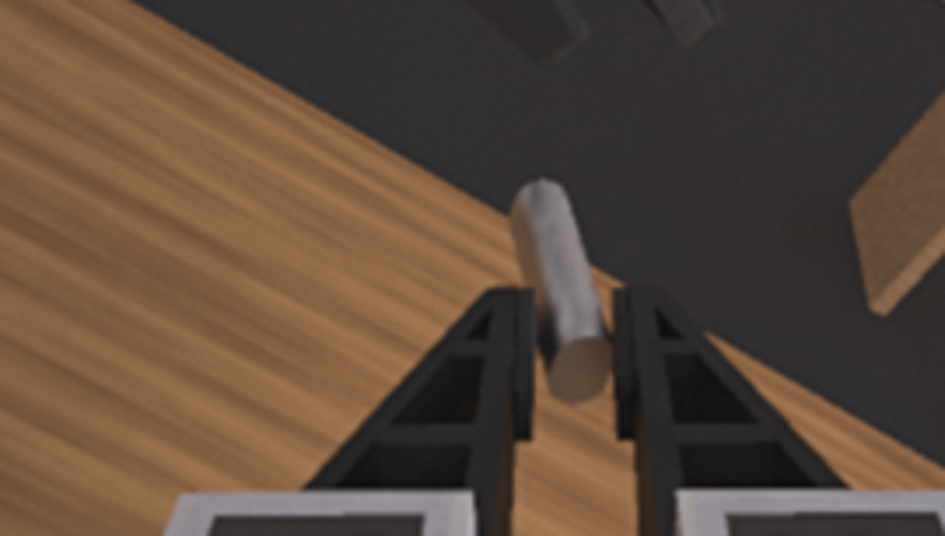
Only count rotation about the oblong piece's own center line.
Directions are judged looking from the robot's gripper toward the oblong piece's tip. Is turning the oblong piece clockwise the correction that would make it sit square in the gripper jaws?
no

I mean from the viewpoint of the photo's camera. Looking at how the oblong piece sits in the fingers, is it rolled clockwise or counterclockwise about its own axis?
clockwise
